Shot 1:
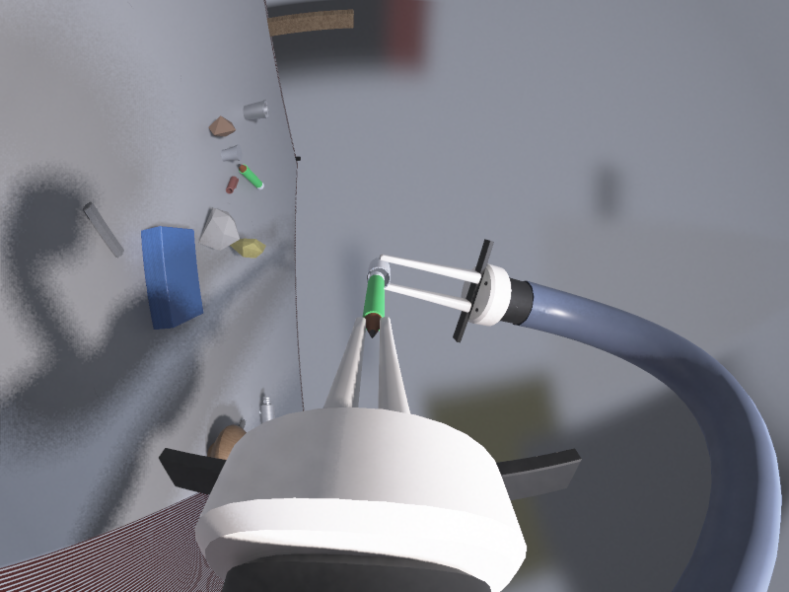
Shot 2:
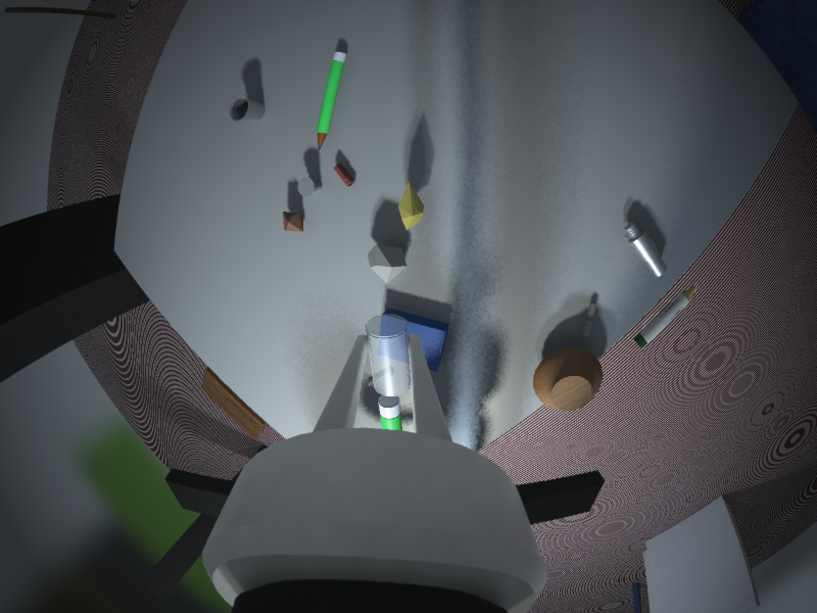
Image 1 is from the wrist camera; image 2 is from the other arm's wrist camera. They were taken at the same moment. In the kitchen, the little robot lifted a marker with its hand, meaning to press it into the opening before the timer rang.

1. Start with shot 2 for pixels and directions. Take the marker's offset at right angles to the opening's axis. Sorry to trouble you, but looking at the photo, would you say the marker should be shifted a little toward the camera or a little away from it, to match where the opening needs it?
toward
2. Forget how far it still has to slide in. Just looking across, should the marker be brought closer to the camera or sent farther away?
closer
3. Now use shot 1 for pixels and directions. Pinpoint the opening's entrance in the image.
(378,278)
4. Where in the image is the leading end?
(376,278)
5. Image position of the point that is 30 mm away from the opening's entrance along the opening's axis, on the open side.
(378,287)
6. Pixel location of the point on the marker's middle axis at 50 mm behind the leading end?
(375,295)
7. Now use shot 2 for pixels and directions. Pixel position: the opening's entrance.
(392,384)
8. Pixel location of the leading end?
(388,399)
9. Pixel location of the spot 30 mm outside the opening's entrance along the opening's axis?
(395,415)
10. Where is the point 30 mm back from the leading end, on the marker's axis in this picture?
(392,427)
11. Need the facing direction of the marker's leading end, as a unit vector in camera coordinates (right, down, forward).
[-0.05, -0.88, -0.48]
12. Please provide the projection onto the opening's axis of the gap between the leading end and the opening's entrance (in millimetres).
17 mm
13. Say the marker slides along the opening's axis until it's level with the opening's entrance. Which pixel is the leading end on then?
(386,381)
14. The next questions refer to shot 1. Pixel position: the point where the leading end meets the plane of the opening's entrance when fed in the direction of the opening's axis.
(376,274)
